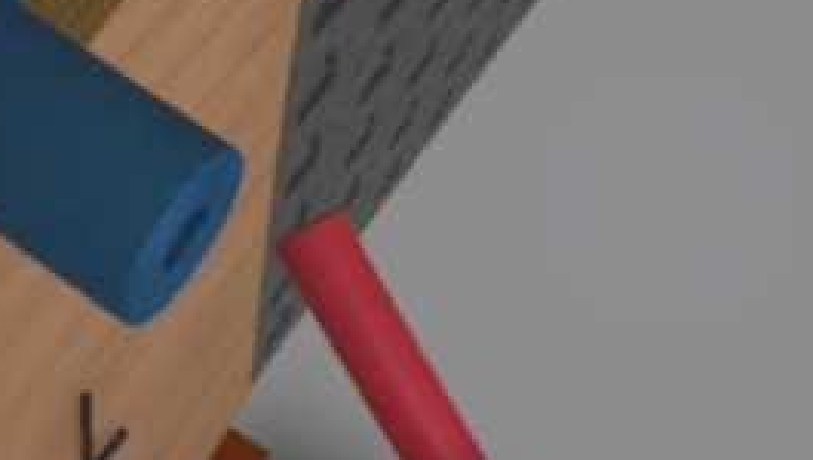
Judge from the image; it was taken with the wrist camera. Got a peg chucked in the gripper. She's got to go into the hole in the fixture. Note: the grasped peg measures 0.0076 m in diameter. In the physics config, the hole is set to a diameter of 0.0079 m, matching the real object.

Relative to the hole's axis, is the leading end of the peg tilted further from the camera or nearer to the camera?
nearer
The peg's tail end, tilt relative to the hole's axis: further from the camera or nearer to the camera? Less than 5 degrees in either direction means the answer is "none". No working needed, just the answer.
further
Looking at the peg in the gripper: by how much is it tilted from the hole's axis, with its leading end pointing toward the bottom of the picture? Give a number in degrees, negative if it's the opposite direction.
-27.5
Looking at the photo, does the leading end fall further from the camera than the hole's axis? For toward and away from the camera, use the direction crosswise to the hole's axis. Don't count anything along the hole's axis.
no
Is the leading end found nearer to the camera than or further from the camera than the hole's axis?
nearer
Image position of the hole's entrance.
(186, 240)
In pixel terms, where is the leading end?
(306, 225)
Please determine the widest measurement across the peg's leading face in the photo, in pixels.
78
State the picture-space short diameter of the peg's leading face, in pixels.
6
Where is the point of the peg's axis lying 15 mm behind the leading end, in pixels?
(382, 357)
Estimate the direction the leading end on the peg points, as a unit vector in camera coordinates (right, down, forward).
[-0.45, -0.87, -0.20]
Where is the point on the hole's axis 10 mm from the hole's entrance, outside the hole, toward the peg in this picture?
(265, 292)
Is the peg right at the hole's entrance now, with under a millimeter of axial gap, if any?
no
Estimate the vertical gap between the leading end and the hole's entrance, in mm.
11.3
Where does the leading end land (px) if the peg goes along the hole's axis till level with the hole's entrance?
(212, 165)
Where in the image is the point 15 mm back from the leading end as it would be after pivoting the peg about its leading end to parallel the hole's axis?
(436, 308)
